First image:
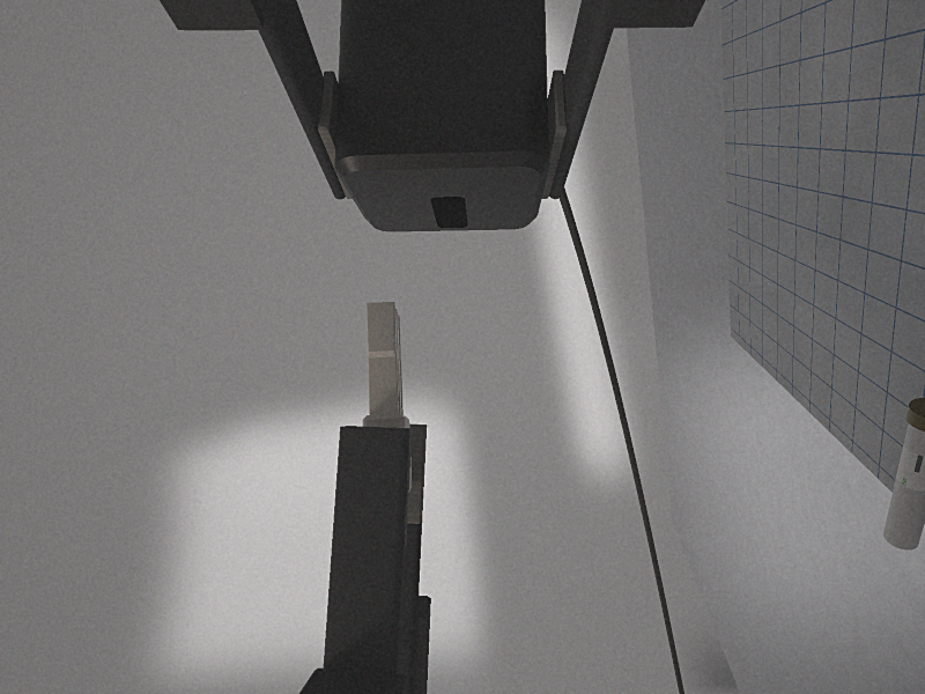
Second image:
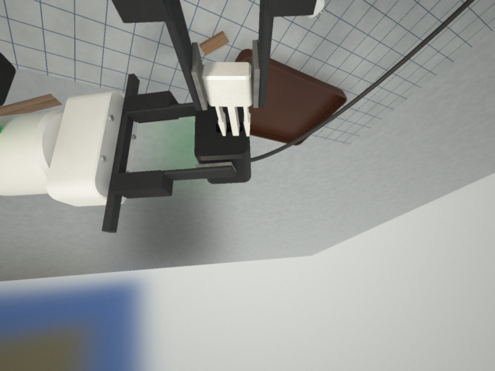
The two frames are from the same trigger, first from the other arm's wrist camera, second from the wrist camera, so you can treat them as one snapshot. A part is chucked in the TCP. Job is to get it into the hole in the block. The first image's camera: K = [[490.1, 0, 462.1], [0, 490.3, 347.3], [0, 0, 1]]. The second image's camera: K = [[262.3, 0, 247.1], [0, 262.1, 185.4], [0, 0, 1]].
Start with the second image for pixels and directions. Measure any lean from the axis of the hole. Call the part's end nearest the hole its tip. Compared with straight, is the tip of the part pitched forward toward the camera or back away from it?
The tip is pitched forward toward the camera.

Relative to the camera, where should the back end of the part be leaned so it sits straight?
Toward the camera

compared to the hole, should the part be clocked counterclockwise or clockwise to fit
counterclockwise

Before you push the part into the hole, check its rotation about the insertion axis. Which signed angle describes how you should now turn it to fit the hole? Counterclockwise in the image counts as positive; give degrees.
+6°

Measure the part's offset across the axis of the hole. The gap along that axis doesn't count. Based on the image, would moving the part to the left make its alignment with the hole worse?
No

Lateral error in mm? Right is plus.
4 mm

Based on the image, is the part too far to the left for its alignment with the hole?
No

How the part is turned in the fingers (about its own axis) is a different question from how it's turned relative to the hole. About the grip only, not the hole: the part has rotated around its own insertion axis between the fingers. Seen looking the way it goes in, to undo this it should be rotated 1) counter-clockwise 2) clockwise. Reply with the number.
1

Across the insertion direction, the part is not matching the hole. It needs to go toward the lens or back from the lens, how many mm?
Back from the lens, 18 mm.

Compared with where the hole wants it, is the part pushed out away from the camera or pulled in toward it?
Pulled in
